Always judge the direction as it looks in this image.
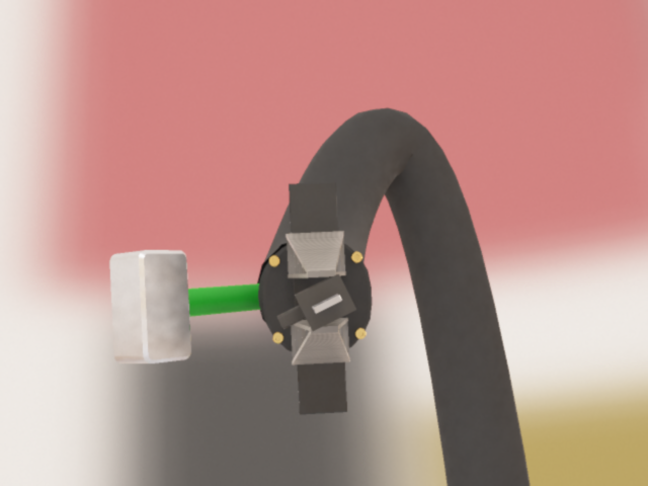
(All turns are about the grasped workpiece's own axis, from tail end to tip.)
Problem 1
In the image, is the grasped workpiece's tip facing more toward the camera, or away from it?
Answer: toward
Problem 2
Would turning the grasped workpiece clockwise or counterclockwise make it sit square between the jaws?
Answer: clockwise
